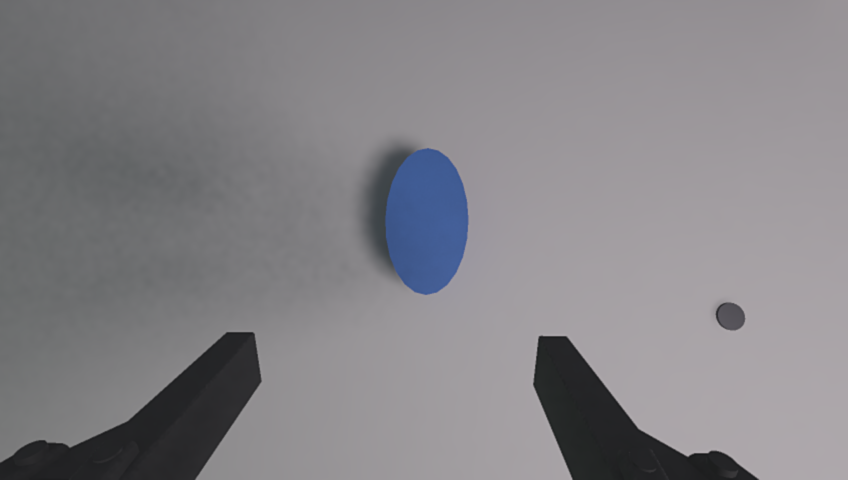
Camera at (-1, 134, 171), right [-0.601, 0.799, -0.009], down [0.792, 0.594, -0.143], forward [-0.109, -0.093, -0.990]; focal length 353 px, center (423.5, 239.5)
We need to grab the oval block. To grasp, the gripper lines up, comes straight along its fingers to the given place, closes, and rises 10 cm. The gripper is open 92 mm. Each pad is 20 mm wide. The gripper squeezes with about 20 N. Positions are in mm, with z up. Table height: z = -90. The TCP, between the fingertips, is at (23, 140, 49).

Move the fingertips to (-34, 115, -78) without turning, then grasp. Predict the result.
It's held firmly, and lifts cleanly.

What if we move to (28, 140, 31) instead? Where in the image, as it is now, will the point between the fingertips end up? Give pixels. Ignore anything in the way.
(391, 362)

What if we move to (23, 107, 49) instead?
(321, 300)

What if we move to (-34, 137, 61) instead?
(497, 212)
